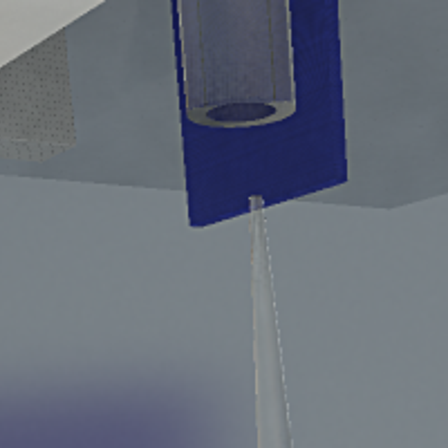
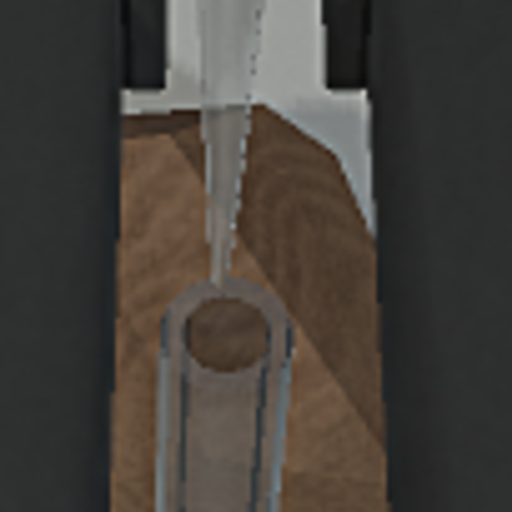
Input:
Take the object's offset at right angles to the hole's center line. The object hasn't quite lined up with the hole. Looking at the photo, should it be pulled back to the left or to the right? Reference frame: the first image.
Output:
It should be pulled back to the left.

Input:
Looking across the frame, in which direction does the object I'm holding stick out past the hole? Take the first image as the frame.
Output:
To the right.

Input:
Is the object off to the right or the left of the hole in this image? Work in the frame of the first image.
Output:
The right
